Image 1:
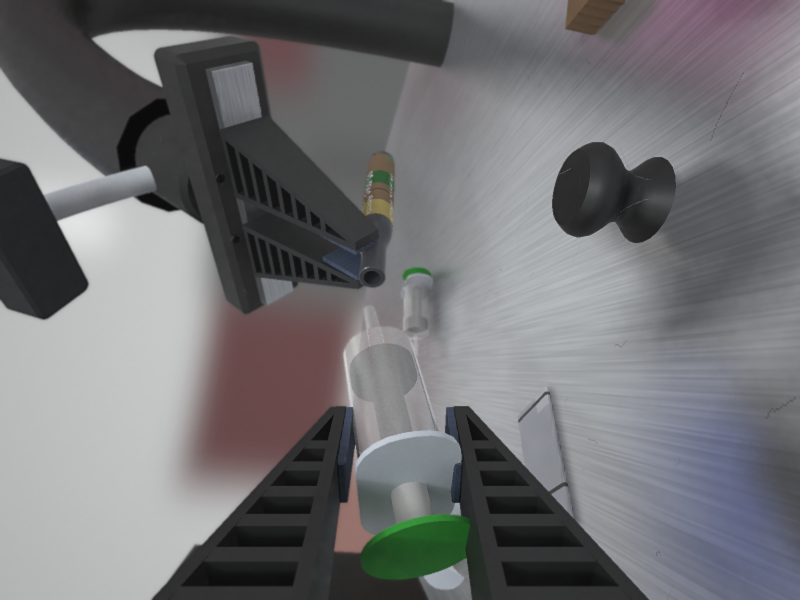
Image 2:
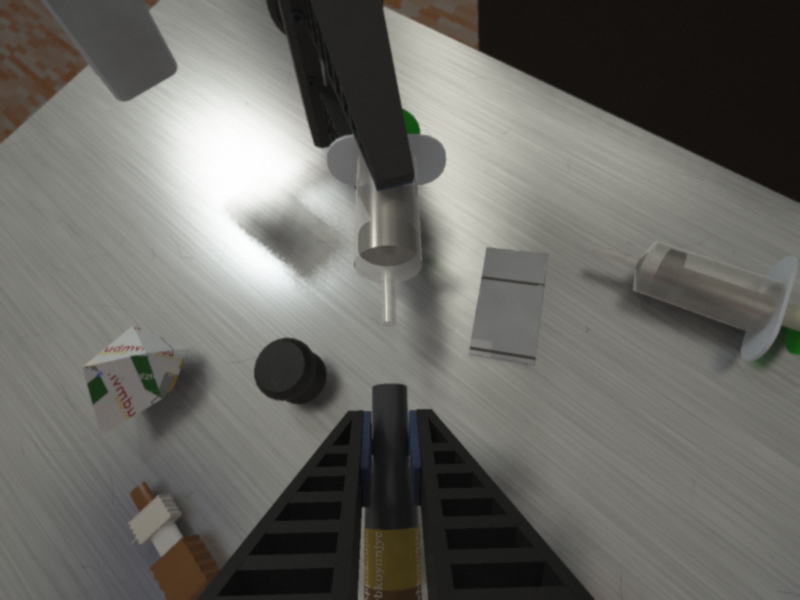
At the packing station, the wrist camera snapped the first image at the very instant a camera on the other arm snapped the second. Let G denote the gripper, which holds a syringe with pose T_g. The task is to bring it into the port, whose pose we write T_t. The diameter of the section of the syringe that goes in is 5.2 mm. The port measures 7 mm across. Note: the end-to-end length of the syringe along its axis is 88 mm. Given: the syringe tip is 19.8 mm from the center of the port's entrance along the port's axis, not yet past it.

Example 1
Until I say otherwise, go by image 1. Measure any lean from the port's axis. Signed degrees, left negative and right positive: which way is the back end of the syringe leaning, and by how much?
+11°

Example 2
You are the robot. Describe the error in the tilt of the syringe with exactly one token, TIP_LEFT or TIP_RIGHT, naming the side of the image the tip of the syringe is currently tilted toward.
TIP_LEFT
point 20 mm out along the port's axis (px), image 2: (388, 323)
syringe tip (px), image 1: (369, 309)
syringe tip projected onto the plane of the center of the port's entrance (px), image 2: (389, 385)
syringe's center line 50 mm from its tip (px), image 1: (392, 418)
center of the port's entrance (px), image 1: (371, 277)
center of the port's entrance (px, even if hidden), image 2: (389, 385)
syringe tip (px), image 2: (388, 324)
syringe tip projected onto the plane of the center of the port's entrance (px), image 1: (371, 277)
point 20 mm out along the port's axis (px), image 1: (369, 309)
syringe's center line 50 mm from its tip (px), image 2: (387, 205)

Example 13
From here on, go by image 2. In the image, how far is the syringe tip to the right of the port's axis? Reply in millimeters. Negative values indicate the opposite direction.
0

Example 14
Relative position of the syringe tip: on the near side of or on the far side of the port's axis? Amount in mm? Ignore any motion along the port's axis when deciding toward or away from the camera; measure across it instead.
0 mm
